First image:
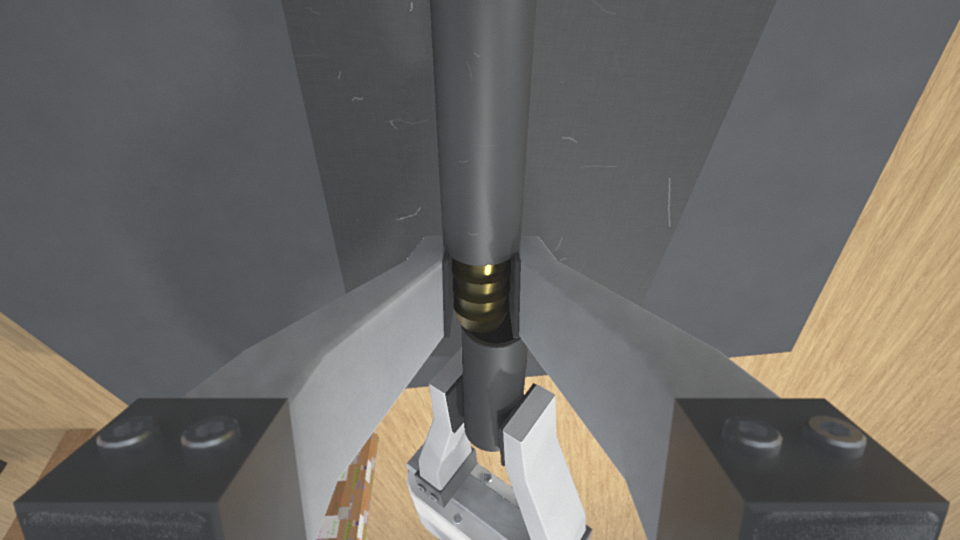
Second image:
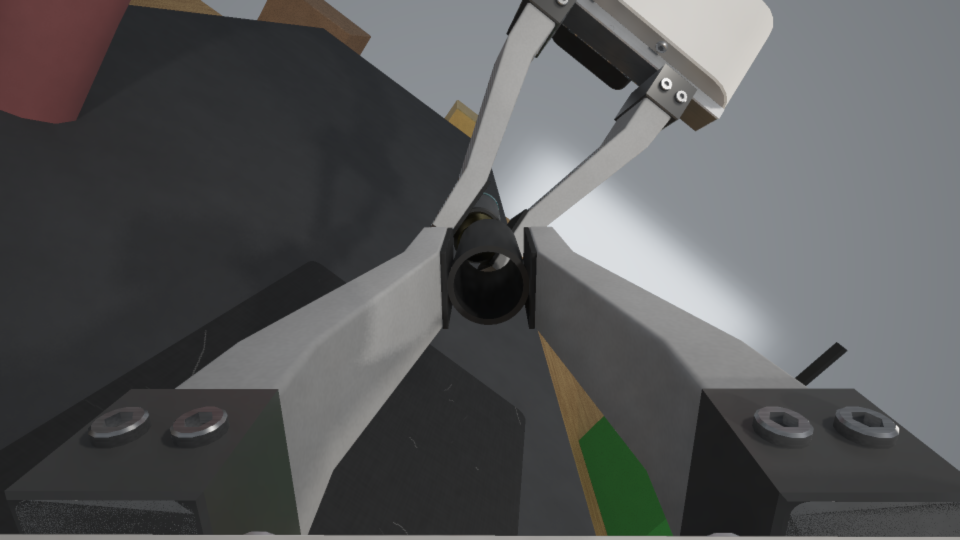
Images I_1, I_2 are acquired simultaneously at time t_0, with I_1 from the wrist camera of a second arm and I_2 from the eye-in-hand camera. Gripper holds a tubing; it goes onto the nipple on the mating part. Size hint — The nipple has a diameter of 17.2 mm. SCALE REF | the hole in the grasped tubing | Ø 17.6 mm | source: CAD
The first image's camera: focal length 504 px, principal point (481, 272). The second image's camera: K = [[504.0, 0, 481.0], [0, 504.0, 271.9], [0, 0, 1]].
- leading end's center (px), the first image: (495, 321)
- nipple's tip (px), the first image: (481, 317)
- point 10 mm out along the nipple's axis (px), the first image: (481, 339)
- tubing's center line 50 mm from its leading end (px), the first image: (492, 419)
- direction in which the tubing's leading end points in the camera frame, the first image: [0.00, -0.77, -0.64]
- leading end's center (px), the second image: (488, 247)
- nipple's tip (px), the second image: (476, 243)
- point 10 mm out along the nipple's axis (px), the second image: (475, 248)
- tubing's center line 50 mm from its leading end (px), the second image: (488, 281)
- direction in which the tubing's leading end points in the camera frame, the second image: [0.01, -0.23, 0.97]
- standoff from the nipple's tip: 0.4 mm
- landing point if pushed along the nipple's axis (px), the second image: (488, 247)
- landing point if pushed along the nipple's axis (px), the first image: (495, 320)
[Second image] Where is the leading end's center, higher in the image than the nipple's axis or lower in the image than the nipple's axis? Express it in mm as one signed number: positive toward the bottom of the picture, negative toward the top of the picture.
1.3
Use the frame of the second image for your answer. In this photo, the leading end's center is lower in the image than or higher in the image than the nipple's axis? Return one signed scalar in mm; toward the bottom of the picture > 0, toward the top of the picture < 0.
1.3
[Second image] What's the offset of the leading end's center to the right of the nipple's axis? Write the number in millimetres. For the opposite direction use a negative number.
4.4
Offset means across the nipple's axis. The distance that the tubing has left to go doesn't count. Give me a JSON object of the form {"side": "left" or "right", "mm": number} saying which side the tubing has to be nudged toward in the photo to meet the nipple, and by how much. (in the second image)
{"side": "left", "mm": 4.4}
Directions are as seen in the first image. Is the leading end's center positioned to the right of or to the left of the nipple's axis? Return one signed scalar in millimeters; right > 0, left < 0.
4.4
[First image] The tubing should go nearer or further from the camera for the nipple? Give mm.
Further, 1.4 mm.
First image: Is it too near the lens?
Yes
